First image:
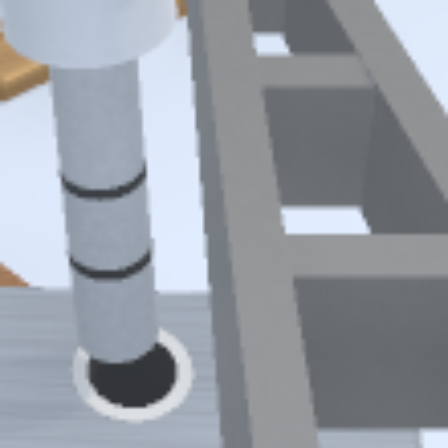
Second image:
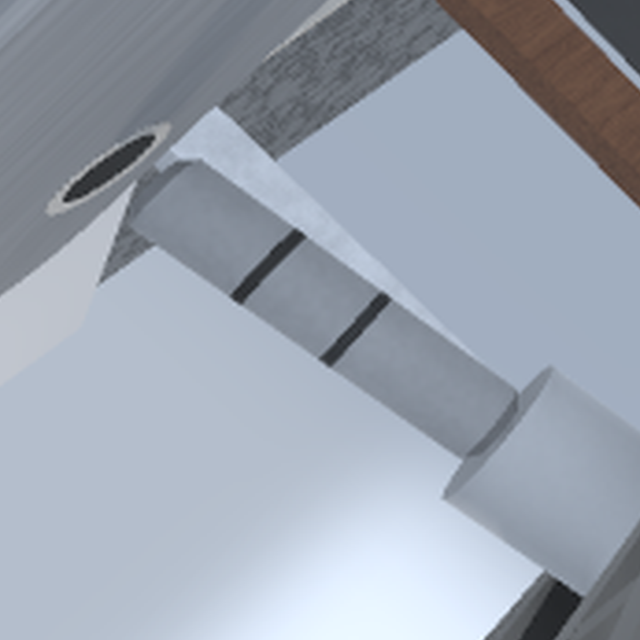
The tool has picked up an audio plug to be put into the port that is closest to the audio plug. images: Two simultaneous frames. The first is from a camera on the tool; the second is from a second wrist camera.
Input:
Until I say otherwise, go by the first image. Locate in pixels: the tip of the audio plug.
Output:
(118, 342)
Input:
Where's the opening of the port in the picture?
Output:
(132, 370)
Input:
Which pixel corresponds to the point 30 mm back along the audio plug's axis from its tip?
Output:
(89, 19)
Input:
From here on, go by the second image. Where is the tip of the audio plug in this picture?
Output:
(154, 184)
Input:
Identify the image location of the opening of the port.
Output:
(109, 167)
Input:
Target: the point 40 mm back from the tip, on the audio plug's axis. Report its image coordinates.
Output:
(602, 505)
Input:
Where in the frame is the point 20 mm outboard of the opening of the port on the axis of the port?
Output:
(319, 366)
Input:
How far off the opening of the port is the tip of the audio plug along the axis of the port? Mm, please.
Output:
2.8 mm
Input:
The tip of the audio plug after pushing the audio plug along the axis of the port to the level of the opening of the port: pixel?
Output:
(124, 155)
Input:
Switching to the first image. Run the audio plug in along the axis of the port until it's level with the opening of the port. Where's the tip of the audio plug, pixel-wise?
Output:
(118, 365)
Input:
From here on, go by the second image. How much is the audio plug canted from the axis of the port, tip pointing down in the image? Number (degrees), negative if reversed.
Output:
8
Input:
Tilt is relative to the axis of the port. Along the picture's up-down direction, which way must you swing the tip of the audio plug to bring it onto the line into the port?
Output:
Upward
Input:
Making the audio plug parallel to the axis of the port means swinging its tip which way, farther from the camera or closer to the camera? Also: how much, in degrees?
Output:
farther, 3 degrees
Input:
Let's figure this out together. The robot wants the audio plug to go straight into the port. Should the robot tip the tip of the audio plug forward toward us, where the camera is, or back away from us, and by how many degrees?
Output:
Back away from us, 3 degrees.
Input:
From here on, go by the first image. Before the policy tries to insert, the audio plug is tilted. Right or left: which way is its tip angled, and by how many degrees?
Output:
Right, 5 degrees
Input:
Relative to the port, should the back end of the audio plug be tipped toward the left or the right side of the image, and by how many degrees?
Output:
Toward the right side, 5 degrees
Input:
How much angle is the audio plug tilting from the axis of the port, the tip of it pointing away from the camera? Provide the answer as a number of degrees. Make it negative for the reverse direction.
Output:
-7
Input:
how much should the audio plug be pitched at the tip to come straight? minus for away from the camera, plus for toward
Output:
-7°
